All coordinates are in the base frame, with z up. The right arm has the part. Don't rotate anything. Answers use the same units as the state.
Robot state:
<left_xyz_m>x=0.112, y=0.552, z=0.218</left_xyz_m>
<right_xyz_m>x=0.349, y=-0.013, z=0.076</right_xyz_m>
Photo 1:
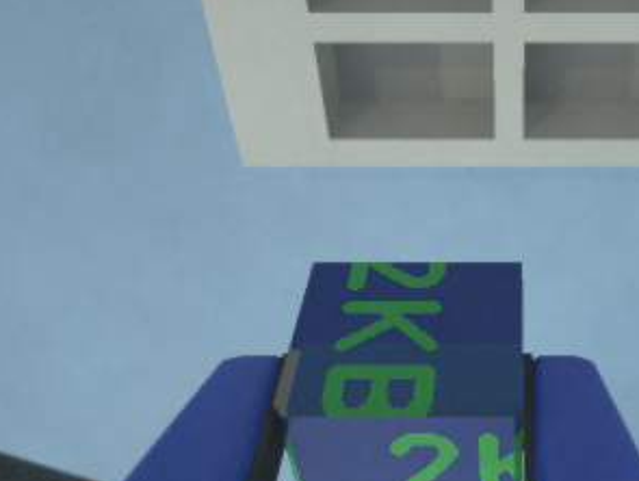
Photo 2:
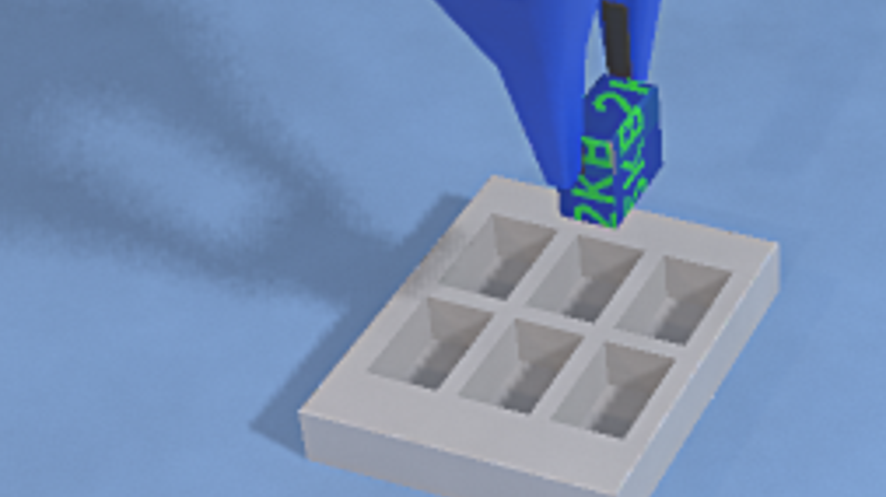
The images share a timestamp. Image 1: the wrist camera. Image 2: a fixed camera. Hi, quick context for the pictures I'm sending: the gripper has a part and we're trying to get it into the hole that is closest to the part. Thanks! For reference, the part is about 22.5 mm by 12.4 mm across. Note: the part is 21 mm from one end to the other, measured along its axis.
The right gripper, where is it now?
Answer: x=0.349, y=-0.013, z=0.076
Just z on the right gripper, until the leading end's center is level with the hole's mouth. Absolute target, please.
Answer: x=0.349, y=-0.013, z=0.028
